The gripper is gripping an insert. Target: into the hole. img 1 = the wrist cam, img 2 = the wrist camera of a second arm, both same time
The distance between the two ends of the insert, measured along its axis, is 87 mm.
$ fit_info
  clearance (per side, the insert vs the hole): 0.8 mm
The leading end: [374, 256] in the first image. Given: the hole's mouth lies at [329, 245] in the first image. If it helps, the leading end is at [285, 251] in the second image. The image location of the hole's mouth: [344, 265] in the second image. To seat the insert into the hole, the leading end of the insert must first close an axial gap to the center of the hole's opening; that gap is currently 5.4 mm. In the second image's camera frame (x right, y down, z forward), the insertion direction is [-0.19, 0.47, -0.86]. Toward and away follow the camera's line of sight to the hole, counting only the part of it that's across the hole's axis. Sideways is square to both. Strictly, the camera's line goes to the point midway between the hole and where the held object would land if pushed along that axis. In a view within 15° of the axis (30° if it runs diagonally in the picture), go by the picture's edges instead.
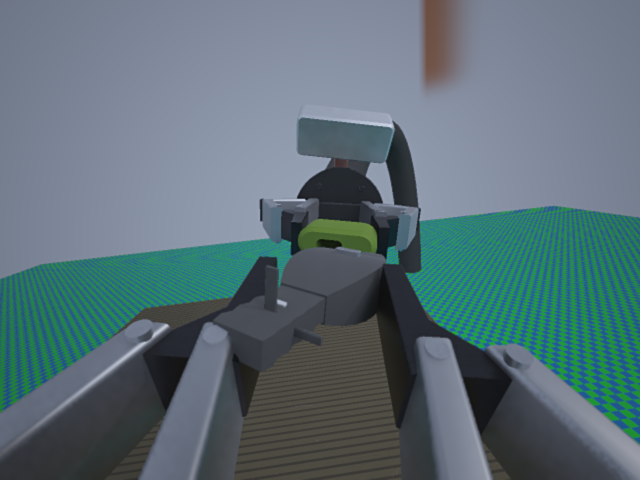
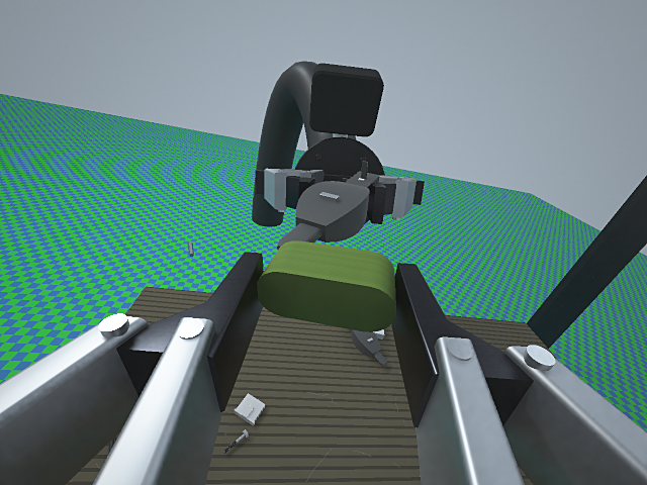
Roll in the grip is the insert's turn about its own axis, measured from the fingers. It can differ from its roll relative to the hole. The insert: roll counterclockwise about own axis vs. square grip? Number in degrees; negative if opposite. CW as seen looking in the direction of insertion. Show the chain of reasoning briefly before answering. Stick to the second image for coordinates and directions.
Across its leading end, its midline runs from [277, 248] to [294, 254]
Square in the fingers, that would run from [277, 247] to [294, 254]
So it's rolled about 2° clockwise
Final answer: -2
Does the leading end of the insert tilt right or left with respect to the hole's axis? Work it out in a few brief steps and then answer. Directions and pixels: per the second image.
Leading end at [285, 251]
50 mm back along its center line: [343, 200]
If it were straight, that would be at [315, 203]
The difference has a component of 24.5 px right
At about 1.92 px/mm, that's 24.5 / 1.92 = 12.8 mm
Its rear end leans asin(12.8 / 50) = 15° that way, so its leading end points left
Final answer: Left
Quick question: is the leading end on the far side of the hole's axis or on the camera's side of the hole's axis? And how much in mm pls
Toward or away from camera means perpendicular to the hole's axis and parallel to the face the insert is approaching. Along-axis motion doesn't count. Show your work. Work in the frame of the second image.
The second image: leading end at [285, 251], hole at [344, 265]
The first image: leading end at [374, 256], hole at [329, 245]
Let g be the gap along the axis, d the offset away from the second image's camera, and s the offset to the right in the second image
s ≈ -21.4 mm
In the second image it looks -0.2 mm out along the axis: 0.57 g - 0.81 d - 0.16 s = -0.2
In the first image it looks -6.8 mm out along the axis: 0.33 g + 0.67 d + 0.66 s = -6.8
Solving: g = 5.4 mm, d = 8.3 mm
Final answer: Far side, 8.3 mm
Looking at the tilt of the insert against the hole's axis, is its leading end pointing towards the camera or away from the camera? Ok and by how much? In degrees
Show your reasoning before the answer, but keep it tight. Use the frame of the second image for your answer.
Leading end at [285, 251]
50 mm back along its center line: [343, 200]
If it were straight, that would be at [315, 203]
The difference has a component of 15.1 px towards the camera
At about 1.77 px/mm, that's 15.1 / 1.77 = 8.5 mm
Its rear end leans asin(8.5 / 50) = 10° that way, so its leading end points away from the camera
Final answer: Away, 10 deg
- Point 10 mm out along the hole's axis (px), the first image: [325, 251]
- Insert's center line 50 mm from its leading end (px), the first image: [325, 288]
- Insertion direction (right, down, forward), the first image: [0.19, -0.25, 0.95]
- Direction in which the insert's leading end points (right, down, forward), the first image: [0.47, -0.13, 0.87]
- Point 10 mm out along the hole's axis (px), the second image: [348, 250]
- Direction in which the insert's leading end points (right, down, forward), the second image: [-0.48, 0.48, -0.74]
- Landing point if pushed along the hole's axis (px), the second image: [281, 258]
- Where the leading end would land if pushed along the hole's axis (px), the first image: [374, 252]
